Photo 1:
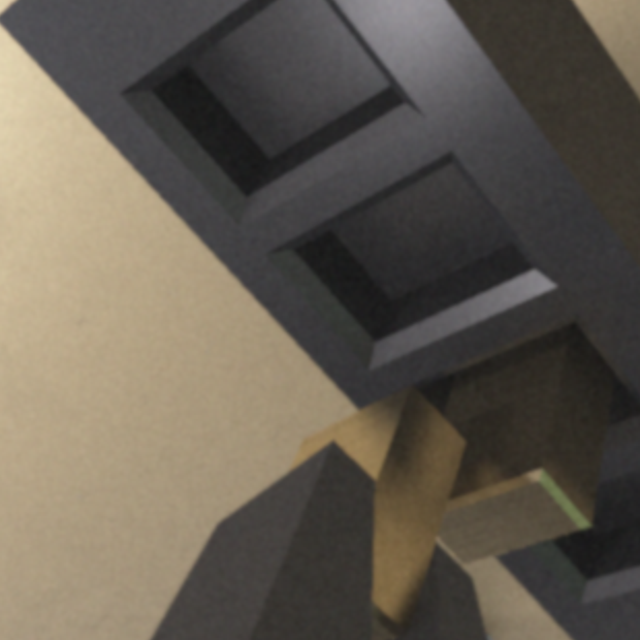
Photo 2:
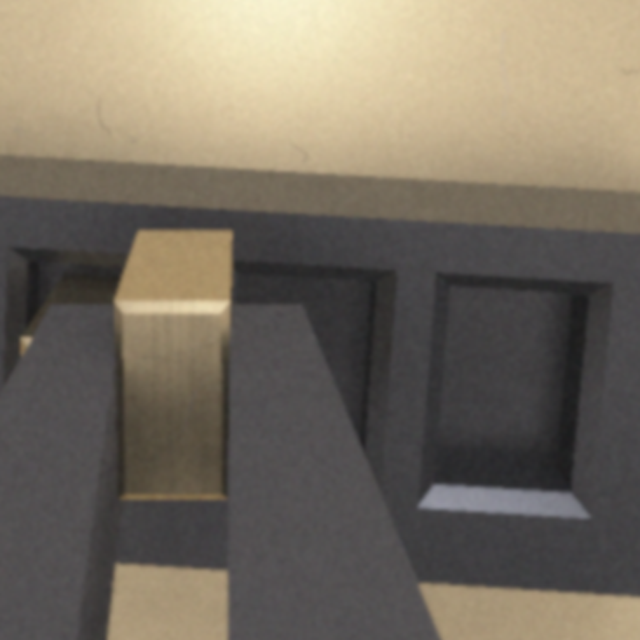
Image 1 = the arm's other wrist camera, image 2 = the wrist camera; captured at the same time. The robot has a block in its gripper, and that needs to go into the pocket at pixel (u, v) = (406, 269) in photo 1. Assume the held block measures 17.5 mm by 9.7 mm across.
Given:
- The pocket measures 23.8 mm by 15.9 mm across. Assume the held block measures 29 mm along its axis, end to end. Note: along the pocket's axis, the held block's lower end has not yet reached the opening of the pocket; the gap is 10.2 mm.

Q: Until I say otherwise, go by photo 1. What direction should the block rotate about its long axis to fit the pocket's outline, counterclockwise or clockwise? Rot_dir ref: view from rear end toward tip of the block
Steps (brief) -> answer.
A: Across its tip, its midline runs from (361,412) to (406,458)
Matched to the pocket, that would run from (363,412) to (405,459)
So it's rolled about 3° counterclockwise
Answer: Clockwise
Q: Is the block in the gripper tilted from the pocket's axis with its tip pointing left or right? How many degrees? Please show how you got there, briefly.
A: Tip at (384,436)
10 mm back along its center line: (361,497)
If it were straight, that would be at (361,499)
The difference has a component of 1.4 px left
At about 9.07 px/mm, that's 1.4 / 9.07 = 0.2 mm
Its rear end leans asin(0.2 / 10) = 1° that way, so its tip points right
Answer: Right, 1°
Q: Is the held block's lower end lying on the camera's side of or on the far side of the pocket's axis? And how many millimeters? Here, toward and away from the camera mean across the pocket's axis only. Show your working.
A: Photo 1: tip at (384,436), pocket at (406,269)
Photo 2: tip at (186,310), pocket at (301,383)
Let g be the gap along the axis, d the offset away from photo 1's camera, and s the offset to the right in photo 1
s ≈ 4.2 mm
In photo 1 it looks 18.9 mm out along the axis: 0.64 g + 0.77 d - 0.02 s = 18.9
In photo 2 it looks -8.2 mm out along the axis: 0.31 g - 0.83 d + 0.47 s = -8.2
Solving: g = 10.3 mm, d = 16.1 mm
Answer: Far side, 16.1 mm
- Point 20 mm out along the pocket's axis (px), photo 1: (360,387)
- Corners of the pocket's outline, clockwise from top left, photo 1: (287,260), (447,173), (532,280), (371,353)
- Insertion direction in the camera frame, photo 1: [0.24, -0.64, 0.73]
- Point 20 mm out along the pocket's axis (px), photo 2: (305,447)
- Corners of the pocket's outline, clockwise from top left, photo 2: (237,277), (378,286), (364,487), (226,478)
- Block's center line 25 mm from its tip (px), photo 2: (174,389)
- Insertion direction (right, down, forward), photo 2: [0.03, -0.15, 0.99]
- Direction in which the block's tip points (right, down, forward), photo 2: [0.00, -0.16, 0.99]
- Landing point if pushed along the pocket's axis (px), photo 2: (192,286)
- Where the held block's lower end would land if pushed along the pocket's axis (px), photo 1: (404,378)
